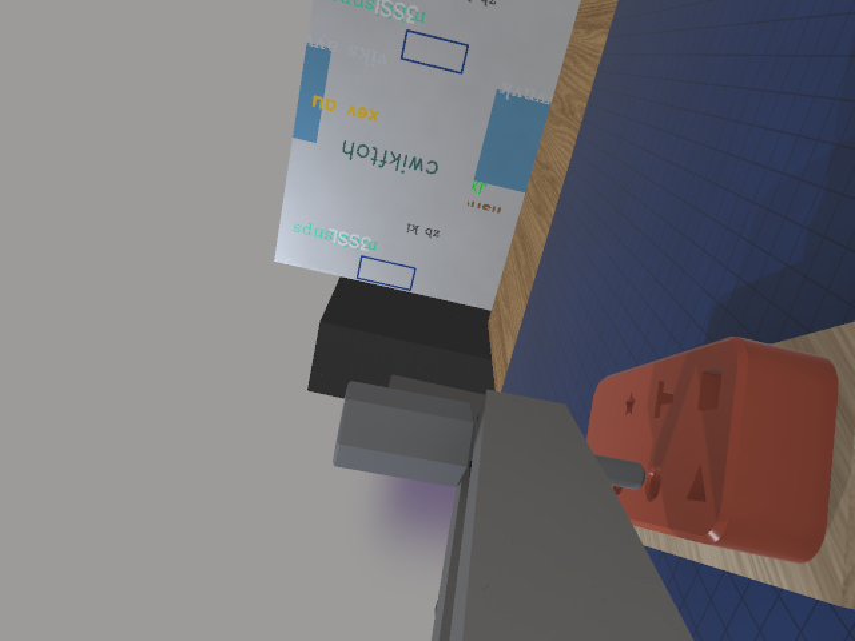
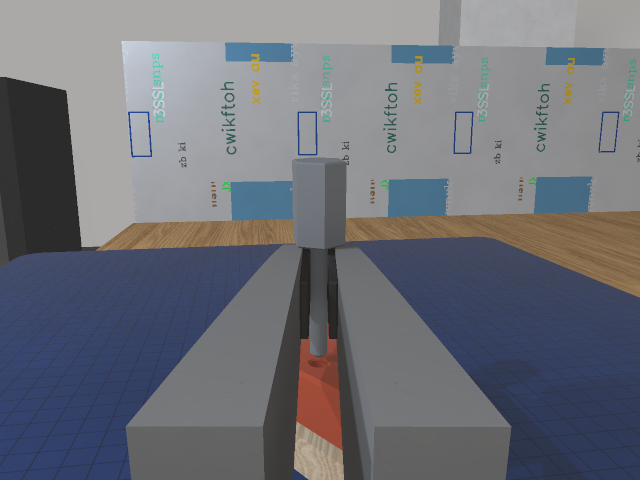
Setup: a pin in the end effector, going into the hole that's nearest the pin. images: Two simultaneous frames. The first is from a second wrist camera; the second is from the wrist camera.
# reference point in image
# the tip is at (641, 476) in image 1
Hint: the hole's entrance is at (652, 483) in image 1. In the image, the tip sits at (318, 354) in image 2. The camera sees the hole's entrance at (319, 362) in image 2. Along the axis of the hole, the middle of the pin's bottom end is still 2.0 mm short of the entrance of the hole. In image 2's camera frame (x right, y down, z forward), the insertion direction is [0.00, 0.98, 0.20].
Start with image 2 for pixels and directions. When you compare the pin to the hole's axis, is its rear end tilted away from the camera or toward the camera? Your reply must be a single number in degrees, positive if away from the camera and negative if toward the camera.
-3
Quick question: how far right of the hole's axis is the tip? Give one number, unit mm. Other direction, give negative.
-0.1
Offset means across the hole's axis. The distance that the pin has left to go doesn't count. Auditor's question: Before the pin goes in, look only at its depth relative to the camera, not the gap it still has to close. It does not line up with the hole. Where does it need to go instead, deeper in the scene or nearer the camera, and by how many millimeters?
Nearer the camera, 1.5 mm
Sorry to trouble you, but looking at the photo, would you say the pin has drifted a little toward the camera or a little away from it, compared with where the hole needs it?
away
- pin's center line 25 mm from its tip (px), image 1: (518, 454)
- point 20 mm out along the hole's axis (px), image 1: (553, 462)
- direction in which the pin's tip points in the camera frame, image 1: [0.97, 0.19, 0.11]
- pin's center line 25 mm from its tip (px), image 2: (318, 277)
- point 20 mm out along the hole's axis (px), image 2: (318, 299)
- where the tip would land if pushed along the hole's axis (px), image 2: (318, 360)
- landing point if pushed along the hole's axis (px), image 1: (651, 479)
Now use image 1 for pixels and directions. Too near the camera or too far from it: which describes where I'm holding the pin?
Too far from it.
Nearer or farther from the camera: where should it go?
nearer
